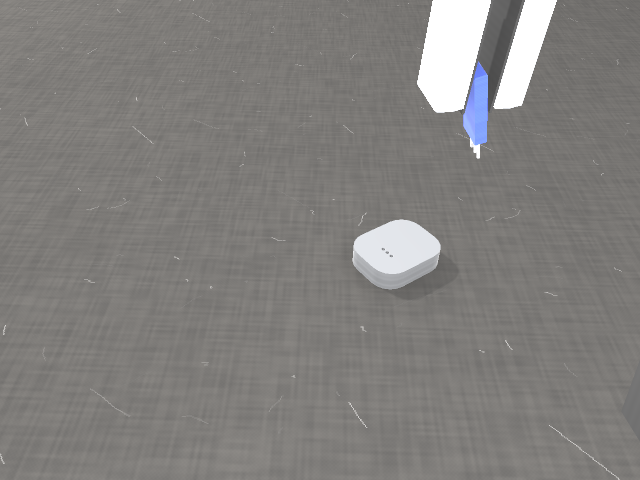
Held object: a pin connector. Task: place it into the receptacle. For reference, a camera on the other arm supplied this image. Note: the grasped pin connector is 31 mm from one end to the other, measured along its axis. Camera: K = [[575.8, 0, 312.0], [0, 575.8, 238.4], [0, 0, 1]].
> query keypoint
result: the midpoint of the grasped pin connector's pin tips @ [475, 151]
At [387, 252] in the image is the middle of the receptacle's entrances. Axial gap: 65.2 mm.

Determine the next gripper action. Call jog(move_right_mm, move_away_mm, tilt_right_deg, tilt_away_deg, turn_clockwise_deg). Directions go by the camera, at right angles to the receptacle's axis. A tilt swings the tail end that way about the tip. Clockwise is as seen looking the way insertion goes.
jog(-23.8, 22.7, 10, 16, -24)
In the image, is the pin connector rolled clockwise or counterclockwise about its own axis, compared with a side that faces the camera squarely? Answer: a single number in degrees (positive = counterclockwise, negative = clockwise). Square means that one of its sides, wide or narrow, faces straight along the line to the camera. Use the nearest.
21
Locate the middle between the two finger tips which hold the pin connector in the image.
[466, 100]
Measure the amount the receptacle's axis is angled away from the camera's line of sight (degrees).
49°
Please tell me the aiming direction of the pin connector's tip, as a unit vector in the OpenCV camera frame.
[0.22, 0.58, 0.79]
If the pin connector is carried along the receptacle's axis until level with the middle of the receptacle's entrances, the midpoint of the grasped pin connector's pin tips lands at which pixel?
[441, 302]
